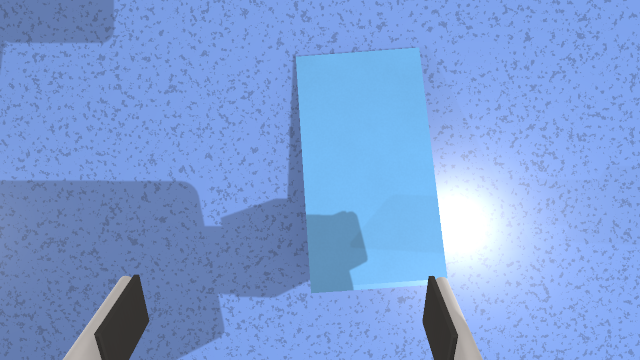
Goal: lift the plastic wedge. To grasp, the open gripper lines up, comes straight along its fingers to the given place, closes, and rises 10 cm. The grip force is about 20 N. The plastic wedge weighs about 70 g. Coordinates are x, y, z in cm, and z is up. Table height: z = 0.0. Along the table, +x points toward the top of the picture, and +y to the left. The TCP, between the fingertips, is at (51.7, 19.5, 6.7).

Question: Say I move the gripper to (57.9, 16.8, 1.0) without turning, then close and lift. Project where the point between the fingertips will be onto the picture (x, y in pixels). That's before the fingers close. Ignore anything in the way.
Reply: (363, 102)

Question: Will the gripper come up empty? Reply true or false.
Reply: false

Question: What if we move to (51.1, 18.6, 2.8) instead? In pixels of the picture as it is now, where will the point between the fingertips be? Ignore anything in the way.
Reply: (319, 276)

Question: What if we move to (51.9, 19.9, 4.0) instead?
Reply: (280, 266)

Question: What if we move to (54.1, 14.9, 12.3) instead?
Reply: (569, 282)

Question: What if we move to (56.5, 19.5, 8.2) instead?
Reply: (278, 127)

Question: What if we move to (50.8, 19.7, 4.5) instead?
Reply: (285, 299)

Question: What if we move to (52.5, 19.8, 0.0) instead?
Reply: (291, 226)

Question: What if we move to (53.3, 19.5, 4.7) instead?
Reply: (289, 229)
